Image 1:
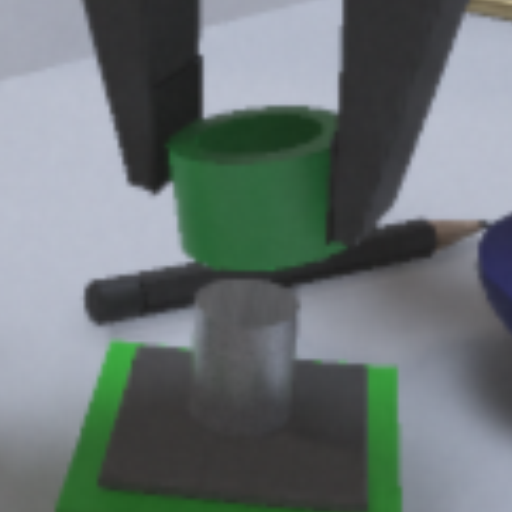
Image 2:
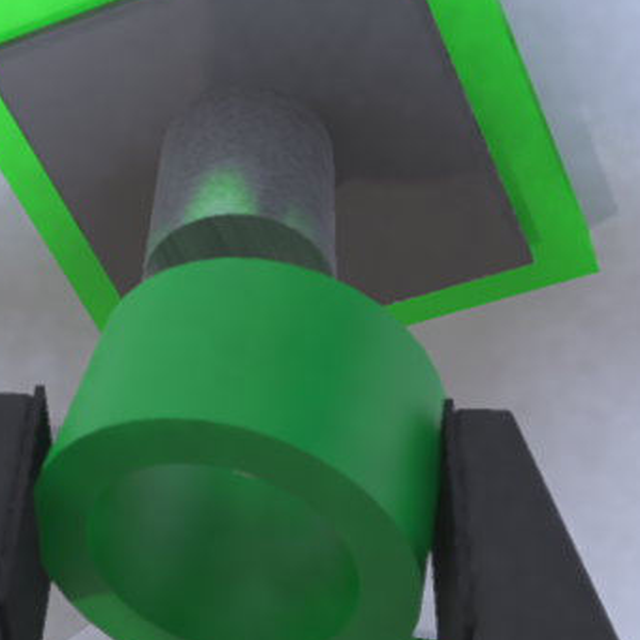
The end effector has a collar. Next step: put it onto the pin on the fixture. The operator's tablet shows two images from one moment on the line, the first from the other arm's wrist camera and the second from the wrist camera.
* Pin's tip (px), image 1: (247, 302)
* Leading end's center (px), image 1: (270, 235)
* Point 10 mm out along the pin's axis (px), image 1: (252, 249)
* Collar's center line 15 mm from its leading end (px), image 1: (261, 150)
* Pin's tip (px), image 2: (238, 291)
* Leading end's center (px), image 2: (268, 394)
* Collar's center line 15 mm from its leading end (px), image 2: (228, 533)
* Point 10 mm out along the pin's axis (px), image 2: (233, 365)
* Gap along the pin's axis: 13.4 mm
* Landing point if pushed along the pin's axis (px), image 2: (272, 292)
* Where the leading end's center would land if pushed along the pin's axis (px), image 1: (264, 307)
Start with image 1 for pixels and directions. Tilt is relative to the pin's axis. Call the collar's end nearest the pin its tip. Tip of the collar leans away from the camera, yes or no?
No
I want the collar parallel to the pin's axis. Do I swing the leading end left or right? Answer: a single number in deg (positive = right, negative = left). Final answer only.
-9.8
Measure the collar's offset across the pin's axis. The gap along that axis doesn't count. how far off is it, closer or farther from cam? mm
closer, 1.3 mm
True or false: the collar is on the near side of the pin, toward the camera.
True
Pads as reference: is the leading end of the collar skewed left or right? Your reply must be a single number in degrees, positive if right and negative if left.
10.4
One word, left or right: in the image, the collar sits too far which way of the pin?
right
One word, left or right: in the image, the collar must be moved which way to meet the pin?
left
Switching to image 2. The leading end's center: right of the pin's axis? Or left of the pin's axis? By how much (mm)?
Right, 3.1 mm
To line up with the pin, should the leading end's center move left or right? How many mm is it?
Left, 3.1 mm
